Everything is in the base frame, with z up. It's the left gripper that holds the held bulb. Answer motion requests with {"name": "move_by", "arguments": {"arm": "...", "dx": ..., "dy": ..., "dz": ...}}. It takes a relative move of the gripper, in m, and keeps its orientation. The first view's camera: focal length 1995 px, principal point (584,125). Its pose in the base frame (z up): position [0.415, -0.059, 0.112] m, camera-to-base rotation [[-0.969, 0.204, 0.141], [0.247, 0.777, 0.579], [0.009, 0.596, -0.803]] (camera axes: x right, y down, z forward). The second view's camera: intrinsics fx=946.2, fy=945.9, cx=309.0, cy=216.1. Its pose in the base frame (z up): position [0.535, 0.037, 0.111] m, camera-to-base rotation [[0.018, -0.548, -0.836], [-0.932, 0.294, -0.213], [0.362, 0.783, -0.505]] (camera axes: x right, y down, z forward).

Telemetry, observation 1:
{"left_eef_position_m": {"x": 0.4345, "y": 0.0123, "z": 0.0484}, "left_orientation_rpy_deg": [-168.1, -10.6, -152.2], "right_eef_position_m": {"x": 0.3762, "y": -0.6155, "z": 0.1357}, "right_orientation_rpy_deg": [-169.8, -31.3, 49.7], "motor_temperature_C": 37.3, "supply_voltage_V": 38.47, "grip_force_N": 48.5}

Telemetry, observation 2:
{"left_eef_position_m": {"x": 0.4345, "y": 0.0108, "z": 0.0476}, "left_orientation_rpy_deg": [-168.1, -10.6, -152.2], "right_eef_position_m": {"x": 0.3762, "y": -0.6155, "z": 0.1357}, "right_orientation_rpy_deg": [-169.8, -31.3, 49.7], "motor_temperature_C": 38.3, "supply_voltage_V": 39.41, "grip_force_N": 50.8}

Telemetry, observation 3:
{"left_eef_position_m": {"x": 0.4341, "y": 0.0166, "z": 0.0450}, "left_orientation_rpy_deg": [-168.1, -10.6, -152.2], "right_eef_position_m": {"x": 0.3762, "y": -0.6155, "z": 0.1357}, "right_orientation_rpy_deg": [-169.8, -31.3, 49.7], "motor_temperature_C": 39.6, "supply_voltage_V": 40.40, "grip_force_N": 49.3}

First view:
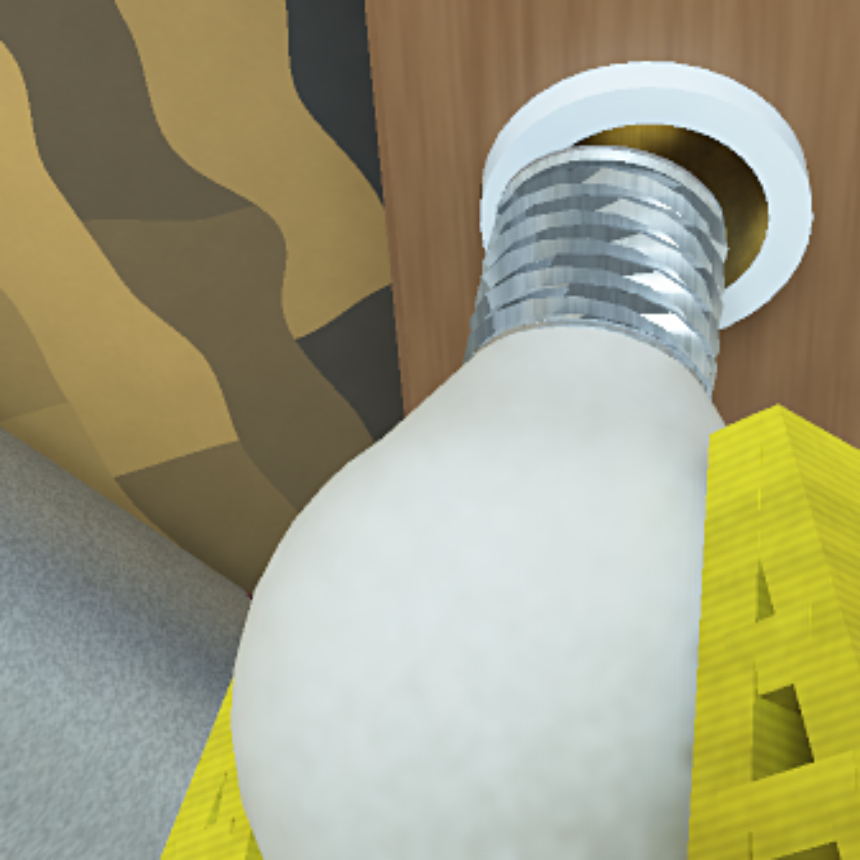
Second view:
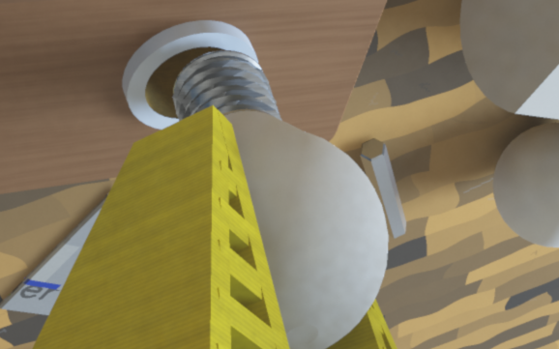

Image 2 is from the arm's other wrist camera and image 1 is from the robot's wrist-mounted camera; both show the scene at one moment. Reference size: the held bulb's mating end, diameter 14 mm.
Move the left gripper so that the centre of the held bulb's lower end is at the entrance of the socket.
{"name": "move_by", "arguments": {"arm": "left", "dx": -0.0015, "dy": 0.0029, "dz": -0.0030}}
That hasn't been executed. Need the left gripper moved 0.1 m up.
{"name": "move_by", "arguments": {"arm": "left", "dx": 0.0000, "dy": 0.0000, "dz": 0.1000}}
